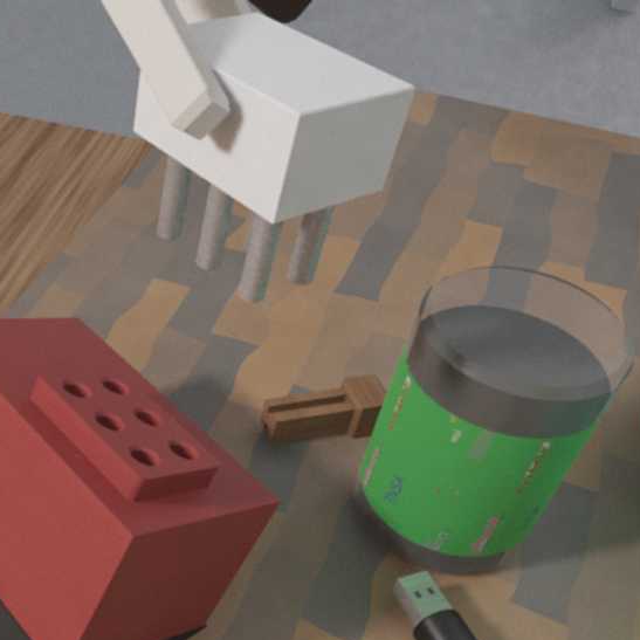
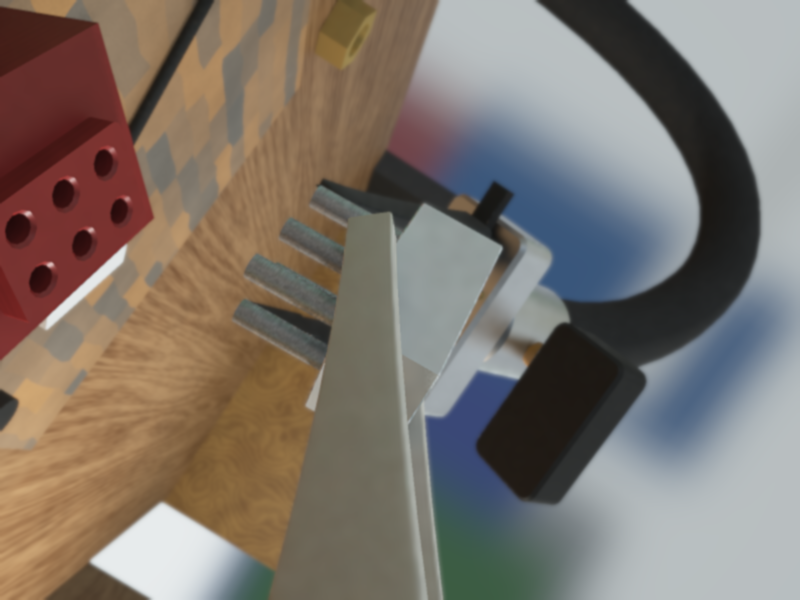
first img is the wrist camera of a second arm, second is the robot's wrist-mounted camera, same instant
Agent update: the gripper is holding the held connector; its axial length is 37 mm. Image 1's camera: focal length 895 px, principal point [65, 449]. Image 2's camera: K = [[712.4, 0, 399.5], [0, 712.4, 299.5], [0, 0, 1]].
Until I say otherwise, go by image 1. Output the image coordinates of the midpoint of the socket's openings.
[129, 418]

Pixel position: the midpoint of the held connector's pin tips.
[232, 255]

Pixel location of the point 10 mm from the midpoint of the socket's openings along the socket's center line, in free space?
[147, 380]

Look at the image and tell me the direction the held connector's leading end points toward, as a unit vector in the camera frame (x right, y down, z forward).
[-0.06, 0.73, 0.68]

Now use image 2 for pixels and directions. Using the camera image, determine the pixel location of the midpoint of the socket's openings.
[75, 219]

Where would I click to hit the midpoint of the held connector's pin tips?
[278, 251]

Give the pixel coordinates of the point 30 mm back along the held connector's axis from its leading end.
[417, 329]

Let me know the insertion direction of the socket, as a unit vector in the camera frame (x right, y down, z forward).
[-0.93, -0.24, 0.26]

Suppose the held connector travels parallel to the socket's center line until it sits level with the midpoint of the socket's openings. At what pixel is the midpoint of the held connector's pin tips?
[93, 204]

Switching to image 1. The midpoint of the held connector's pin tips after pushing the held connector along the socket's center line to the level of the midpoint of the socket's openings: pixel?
[145, 433]

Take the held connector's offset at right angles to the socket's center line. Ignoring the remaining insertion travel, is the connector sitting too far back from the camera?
No.

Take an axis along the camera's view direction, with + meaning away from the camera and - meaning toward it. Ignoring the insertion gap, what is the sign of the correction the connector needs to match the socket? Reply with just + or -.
+

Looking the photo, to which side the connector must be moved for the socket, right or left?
Left

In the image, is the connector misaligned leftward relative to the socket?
No

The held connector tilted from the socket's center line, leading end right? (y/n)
yes

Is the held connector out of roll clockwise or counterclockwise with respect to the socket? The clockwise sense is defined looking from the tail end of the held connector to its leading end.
clockwise

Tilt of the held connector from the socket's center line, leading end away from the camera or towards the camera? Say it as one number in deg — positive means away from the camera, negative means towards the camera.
15

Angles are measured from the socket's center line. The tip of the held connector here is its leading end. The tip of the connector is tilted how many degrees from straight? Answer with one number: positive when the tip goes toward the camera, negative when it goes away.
-15°

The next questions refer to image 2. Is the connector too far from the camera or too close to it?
Too far from the camera, by 4 mm.

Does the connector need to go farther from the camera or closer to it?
Closer to the camera, by 4 mm.
